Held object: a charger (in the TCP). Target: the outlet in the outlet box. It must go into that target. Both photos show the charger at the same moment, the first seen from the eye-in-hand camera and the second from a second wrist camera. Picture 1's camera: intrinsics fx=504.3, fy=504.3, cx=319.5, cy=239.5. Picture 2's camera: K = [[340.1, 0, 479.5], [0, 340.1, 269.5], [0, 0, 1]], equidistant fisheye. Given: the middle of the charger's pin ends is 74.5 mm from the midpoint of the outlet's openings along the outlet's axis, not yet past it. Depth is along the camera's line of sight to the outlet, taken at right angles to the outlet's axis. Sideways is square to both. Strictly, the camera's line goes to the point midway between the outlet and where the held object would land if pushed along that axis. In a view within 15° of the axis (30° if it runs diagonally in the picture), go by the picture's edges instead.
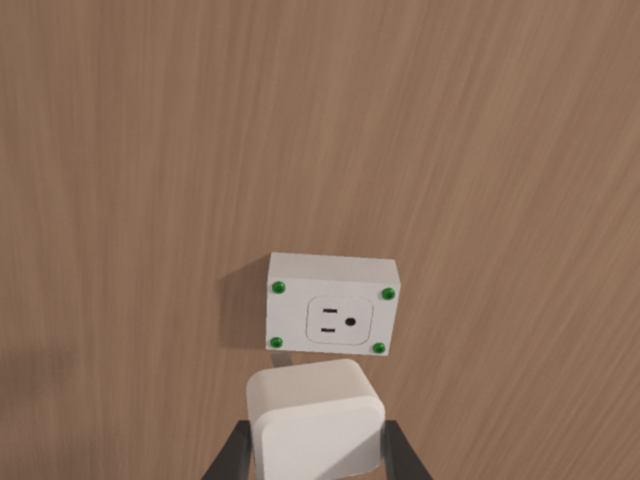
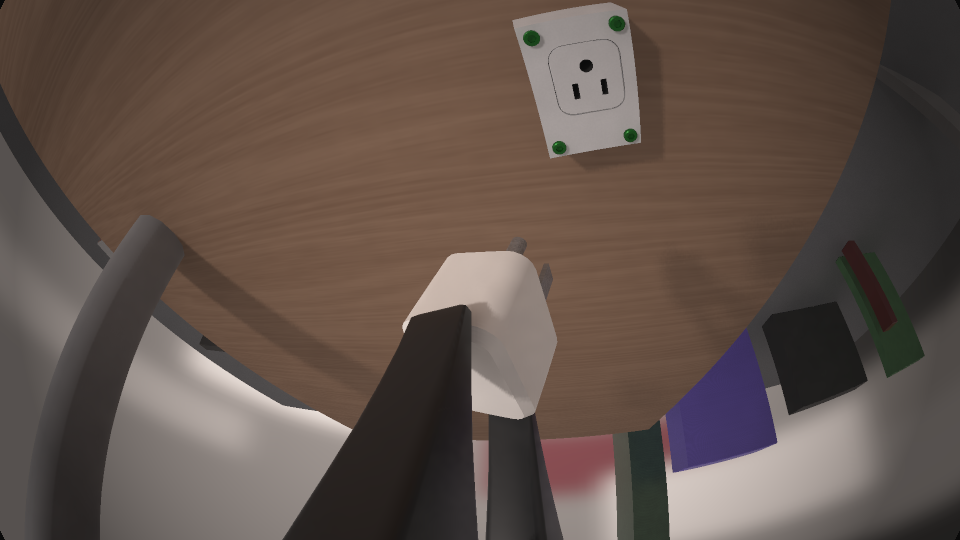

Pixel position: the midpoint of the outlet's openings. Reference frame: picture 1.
(339, 321)
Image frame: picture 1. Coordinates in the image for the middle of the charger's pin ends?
(294, 369)
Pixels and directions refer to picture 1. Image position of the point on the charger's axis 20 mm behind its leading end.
(306, 400)
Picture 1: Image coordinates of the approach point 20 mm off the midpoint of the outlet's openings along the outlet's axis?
(340, 347)
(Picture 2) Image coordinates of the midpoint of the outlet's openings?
(588, 78)
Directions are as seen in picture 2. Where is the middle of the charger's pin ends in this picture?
(525, 258)
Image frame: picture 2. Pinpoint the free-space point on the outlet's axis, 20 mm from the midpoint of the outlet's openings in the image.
(599, 95)
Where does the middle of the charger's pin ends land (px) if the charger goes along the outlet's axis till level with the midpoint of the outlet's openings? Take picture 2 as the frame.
(517, 137)
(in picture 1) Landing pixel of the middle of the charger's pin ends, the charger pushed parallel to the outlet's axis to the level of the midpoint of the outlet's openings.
(301, 257)
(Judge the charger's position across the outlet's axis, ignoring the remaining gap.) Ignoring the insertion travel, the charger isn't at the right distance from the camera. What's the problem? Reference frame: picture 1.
It's too close to the camera.
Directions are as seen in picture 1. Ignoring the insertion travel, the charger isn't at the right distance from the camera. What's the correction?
Move it farther from the camera.
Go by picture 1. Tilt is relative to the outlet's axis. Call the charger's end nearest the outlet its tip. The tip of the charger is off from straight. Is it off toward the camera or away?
away
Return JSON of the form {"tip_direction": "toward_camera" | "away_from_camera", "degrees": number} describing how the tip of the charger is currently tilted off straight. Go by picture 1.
{"tip_direction": "away_from_camera", "degrees": 15}
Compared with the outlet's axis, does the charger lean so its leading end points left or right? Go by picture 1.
left
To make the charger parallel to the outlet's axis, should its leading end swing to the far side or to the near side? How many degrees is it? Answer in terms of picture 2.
13° to the near side
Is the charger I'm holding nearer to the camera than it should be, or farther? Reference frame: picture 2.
It's farther than it should be.
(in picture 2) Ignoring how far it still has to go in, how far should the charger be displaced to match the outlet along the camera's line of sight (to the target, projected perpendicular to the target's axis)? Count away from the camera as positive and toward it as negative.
-19 mm
